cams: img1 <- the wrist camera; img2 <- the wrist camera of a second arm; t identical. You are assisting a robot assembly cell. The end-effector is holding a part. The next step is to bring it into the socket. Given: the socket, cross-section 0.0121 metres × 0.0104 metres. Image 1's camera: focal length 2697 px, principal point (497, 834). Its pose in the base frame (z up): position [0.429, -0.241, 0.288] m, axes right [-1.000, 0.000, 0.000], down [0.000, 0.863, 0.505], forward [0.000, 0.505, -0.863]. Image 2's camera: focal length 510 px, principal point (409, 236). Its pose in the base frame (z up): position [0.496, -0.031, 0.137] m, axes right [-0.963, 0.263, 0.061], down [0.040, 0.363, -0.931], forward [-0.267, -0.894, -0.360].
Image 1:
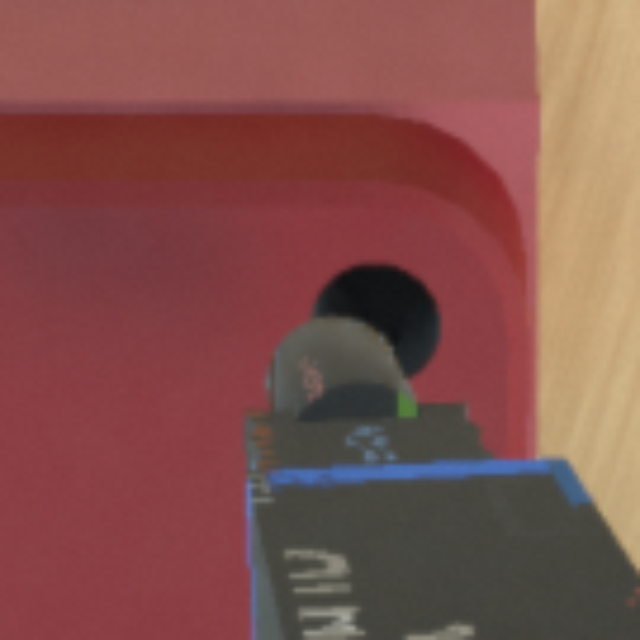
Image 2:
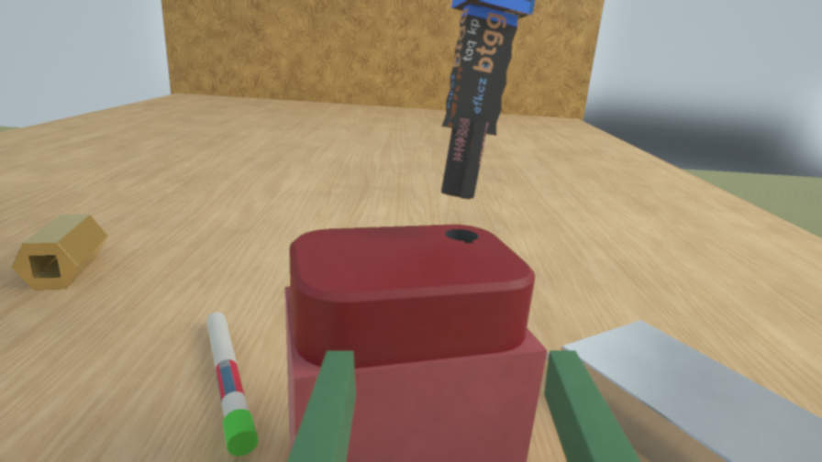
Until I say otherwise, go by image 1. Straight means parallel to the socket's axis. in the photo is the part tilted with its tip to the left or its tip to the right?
left

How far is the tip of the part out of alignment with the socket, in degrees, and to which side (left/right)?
7 degrees, left

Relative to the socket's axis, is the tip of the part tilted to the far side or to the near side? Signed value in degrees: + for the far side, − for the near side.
9
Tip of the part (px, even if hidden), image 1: (333, 381)
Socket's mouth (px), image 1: (375, 325)
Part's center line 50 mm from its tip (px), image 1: (406, 575)
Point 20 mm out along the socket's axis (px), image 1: (365, 419)
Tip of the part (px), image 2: (457, 195)
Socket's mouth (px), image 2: (461, 234)
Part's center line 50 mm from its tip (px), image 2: (489, 18)
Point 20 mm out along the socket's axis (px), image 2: (468, 171)
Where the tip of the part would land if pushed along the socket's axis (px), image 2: (453, 235)
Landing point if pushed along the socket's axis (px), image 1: (341, 324)

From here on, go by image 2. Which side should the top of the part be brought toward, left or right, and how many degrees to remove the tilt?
Left, 5°

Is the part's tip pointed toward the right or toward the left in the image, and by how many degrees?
Toward the left, 5°

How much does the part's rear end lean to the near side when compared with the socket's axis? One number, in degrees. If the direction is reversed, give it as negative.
-10

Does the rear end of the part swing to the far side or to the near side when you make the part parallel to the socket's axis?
Near side
